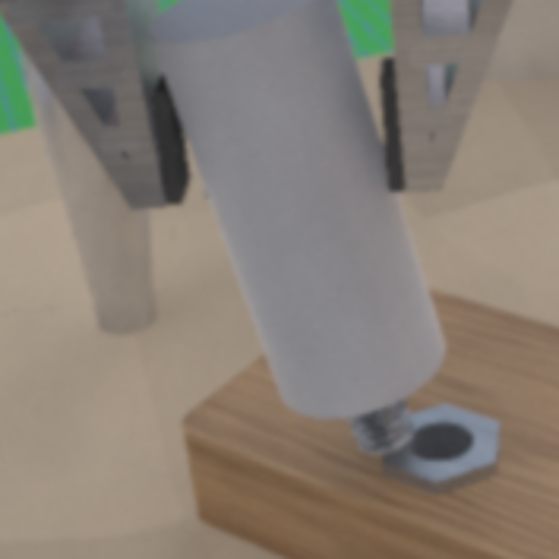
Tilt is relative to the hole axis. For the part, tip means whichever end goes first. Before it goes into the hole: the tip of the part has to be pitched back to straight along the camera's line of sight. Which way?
Away from the lens
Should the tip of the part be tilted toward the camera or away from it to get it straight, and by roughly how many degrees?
Away from the camera, 2°
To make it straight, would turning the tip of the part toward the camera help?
No
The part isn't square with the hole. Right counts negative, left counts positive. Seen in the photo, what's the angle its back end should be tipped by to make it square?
-11°
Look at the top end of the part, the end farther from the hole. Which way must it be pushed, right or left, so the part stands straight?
Right
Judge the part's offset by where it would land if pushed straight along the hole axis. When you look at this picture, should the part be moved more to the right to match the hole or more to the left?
right
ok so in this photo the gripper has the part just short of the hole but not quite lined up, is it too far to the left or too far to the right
too far to the left
